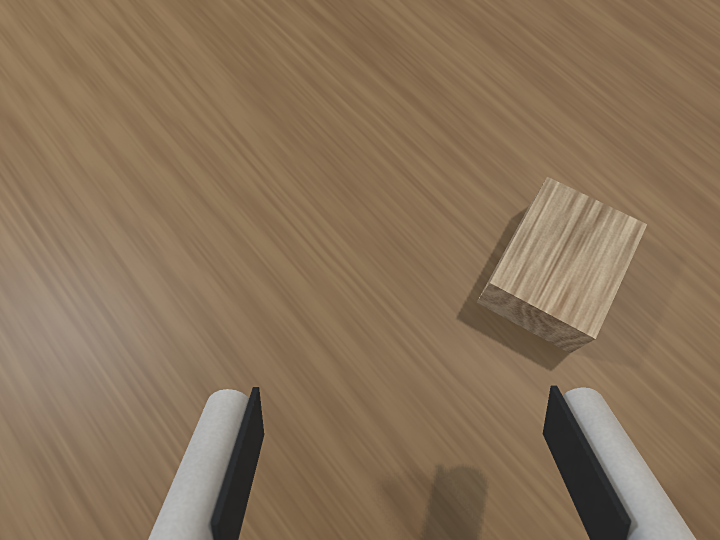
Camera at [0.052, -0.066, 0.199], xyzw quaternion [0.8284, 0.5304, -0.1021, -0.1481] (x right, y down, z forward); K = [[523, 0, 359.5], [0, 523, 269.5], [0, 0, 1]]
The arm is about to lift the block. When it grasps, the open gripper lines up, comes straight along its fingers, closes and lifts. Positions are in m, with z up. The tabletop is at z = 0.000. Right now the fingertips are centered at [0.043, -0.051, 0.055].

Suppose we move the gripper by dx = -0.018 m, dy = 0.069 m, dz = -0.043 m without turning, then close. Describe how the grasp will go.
It's held firmly, and lifts cleanly.

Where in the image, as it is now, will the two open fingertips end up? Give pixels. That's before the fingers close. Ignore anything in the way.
[439, 297] and [642, 295]

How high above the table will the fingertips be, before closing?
0.012 m

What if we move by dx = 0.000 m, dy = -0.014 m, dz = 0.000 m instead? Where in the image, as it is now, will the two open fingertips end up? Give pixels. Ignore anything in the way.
[211, 434] and [499, 432]
